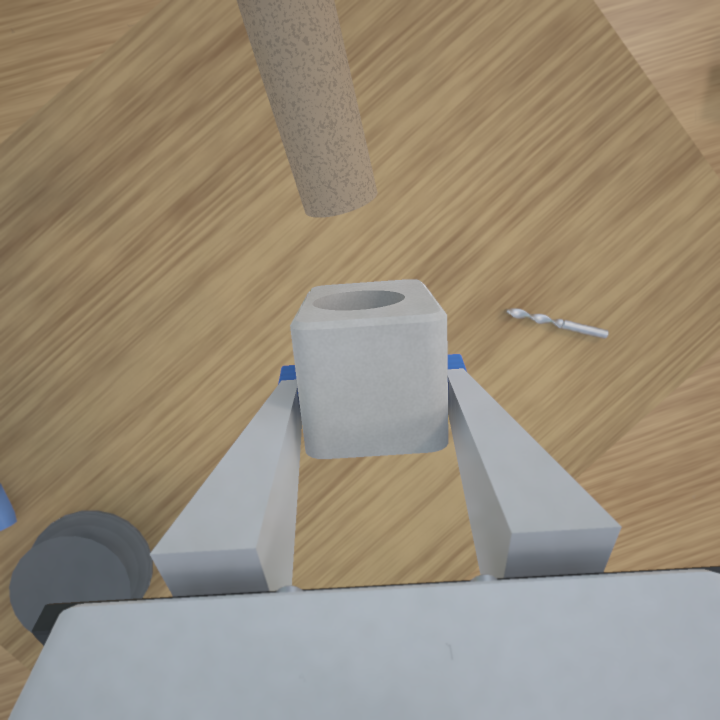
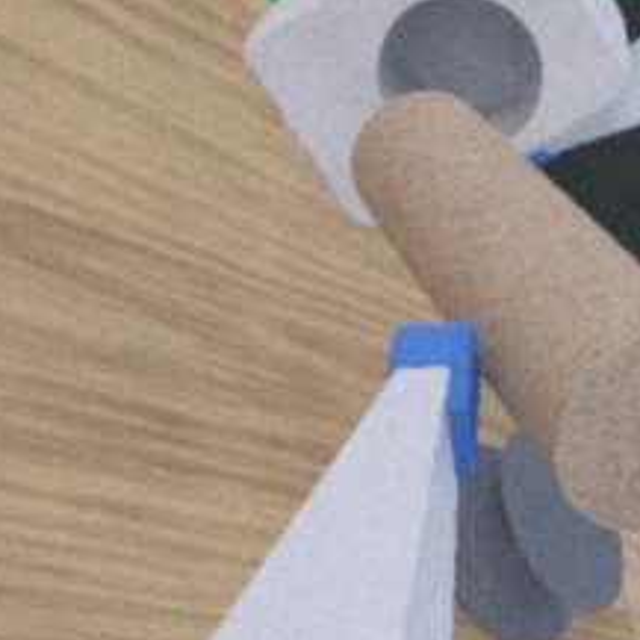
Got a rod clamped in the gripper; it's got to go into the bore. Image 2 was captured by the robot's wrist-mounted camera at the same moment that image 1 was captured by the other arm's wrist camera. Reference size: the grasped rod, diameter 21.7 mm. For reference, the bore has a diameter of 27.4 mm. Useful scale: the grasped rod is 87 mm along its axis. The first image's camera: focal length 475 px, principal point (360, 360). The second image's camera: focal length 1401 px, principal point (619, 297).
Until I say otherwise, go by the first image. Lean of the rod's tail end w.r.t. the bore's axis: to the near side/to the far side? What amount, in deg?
Near side, 17.4°
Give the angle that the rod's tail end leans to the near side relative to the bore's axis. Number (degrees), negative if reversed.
17.4
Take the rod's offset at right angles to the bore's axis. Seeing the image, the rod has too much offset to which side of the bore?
The left
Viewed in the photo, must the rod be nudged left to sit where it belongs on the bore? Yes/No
No
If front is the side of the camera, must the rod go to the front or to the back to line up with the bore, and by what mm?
To the front, 6.3 mm.
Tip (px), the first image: (340, 201)
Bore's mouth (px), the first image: (358, 299)
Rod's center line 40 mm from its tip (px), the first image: (296, 40)
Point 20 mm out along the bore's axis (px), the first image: (353, 229)
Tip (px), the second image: (423, 161)
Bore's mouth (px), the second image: (460, 75)
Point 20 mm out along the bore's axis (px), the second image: (451, 109)
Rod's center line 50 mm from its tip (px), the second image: (534, 290)
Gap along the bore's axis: 27.7 mm
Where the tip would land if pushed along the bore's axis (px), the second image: (438, 108)
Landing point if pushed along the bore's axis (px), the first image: (348, 296)
